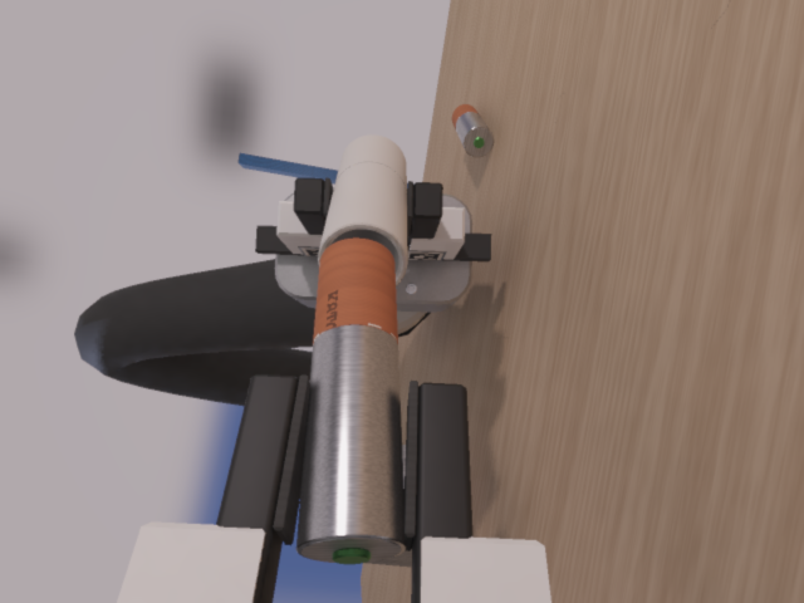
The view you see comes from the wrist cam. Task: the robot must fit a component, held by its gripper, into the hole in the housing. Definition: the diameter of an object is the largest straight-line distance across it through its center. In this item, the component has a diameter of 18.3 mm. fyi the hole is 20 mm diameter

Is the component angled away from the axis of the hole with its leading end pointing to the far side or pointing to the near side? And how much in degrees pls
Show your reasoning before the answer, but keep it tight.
Leading end at [357, 263]
50 mm back along its center line: [353, 463]
If it were straight, that would be at [336, 430]
The difference has a component of 38.6 px to the far side
At about 3.46 px/mm, that's 38.6 / 3.46 = 11.2 mm
Its back end leans asin(11.2 / 50) = 13° that way, so its leading end points to the near side
Final answer: 13° to the near side
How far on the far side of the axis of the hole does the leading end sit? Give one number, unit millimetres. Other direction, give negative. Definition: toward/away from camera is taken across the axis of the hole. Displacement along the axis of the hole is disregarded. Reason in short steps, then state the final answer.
Leading end at [357, 263], hole at [362, 262]
Gap along the axis ≈ 13.0 mm
Pushed straight in, it lands at [361, 236]
Its miss has a component of 25.9 px to the near side
Scale that way ≈ 3.13 px/mm
Offset = 25.9 / 3.13 = 8.3 mm
Final answer: -8.3
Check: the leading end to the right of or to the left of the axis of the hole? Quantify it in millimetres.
1.3 mm left
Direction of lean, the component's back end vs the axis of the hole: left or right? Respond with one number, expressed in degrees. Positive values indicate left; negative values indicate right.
-4
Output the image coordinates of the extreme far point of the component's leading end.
[354, 287]
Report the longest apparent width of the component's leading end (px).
75
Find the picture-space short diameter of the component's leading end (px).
51
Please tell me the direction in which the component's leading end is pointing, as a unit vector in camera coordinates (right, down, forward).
[-0.04, -0.78, 0.62]
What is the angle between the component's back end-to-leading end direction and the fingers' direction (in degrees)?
5
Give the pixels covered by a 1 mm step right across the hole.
3.7
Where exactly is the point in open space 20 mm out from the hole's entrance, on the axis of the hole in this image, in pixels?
[357, 308]
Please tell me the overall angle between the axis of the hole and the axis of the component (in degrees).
14
